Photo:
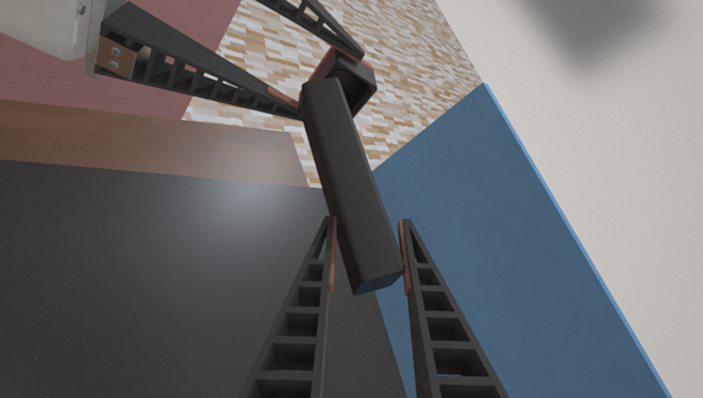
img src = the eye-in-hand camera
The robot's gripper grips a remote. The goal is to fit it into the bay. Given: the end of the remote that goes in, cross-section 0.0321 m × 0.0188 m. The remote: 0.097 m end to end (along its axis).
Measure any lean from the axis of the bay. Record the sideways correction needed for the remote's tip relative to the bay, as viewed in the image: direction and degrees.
Right, 13°
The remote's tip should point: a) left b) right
b
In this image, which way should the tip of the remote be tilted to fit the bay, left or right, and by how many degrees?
Right, 13 degrees
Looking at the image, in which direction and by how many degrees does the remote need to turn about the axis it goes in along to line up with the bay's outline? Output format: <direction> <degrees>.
clockwise 33
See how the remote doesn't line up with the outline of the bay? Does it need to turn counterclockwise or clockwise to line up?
clockwise
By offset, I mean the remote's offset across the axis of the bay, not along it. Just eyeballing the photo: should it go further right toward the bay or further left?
It should go further right.
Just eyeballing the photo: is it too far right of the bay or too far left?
It's too far left.
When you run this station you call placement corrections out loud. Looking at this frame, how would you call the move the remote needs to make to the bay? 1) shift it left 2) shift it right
2
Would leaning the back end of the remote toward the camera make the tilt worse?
No
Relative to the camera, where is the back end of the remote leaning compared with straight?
Away from the camera
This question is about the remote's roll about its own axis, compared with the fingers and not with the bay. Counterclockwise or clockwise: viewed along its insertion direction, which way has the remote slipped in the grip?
It has slipped clockwise in the grip.
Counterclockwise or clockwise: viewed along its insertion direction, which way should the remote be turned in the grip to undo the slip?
It should be turned counterclockwise in the grip.
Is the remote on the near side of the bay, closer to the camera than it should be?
Yes
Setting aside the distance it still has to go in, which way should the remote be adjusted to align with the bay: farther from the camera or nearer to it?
Farther
